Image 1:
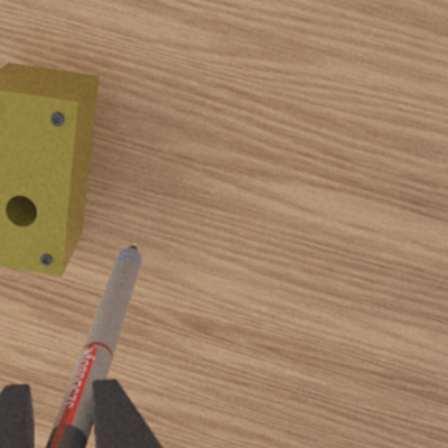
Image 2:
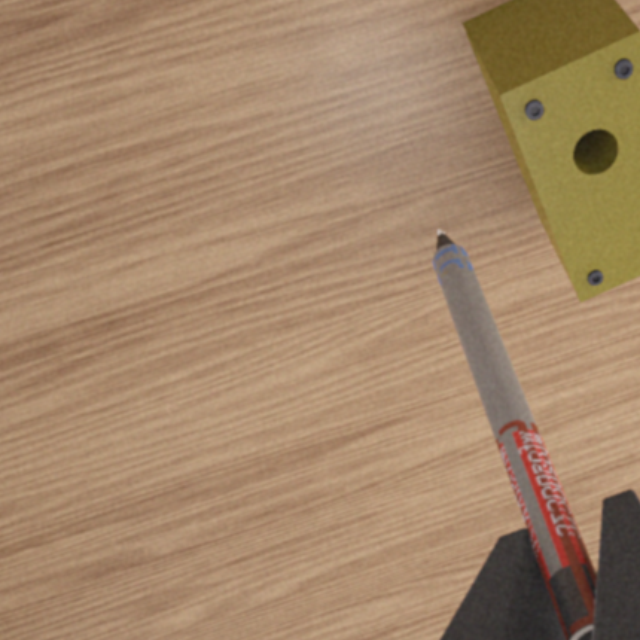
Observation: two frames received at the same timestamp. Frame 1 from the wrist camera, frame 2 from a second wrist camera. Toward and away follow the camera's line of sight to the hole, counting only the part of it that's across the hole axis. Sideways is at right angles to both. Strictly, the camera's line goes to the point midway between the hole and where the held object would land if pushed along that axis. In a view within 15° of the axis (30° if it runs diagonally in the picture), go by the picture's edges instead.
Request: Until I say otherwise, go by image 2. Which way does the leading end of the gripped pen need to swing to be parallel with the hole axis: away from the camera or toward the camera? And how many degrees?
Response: 0°

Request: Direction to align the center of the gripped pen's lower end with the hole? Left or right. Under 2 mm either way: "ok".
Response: right
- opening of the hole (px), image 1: [21, 211]
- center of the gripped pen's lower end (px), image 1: [134, 244]
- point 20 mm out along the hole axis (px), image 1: [4, 235]
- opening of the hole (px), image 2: [595, 152]
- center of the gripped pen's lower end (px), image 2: [439, 230]
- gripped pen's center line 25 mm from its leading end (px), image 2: [464, 296]
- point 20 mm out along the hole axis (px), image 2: [624, 198]
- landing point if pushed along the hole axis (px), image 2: [434, 216]
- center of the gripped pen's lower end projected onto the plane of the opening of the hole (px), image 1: [137, 237]

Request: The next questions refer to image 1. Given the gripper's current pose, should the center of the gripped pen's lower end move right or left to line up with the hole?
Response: left
